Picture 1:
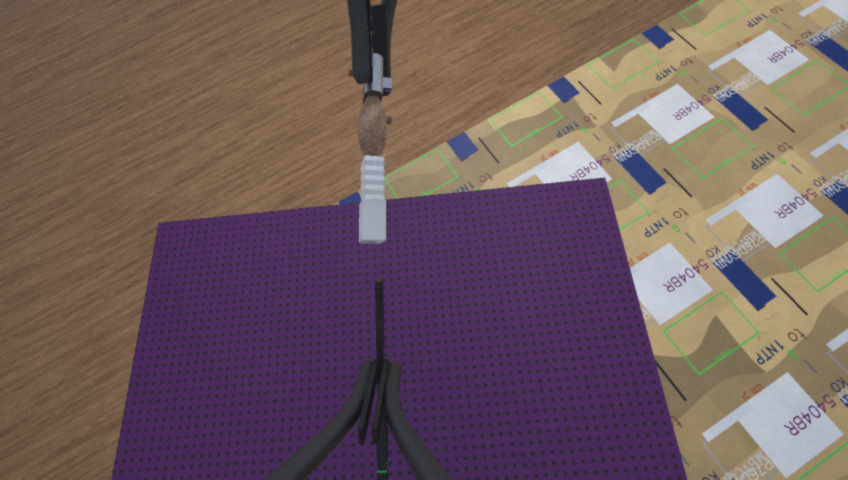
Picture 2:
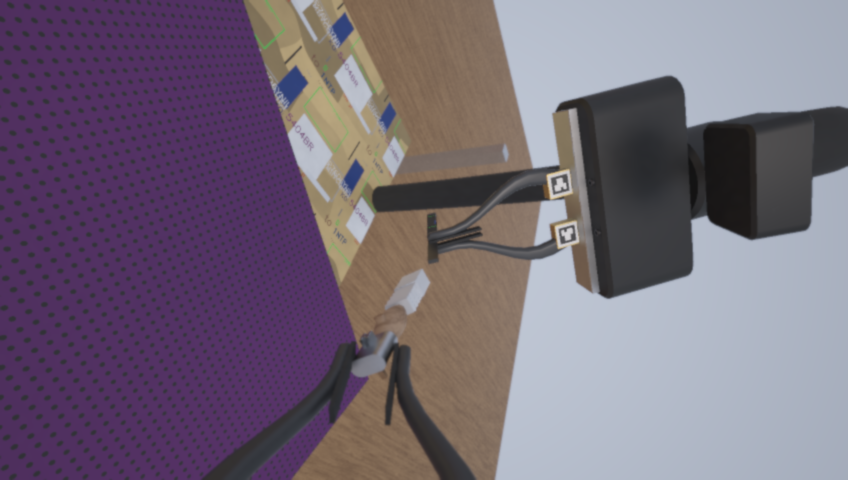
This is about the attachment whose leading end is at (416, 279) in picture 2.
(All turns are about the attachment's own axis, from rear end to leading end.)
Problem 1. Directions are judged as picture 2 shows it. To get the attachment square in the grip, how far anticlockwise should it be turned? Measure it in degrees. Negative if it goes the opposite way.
-31

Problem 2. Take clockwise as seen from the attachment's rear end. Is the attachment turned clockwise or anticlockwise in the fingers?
Anticlockwise
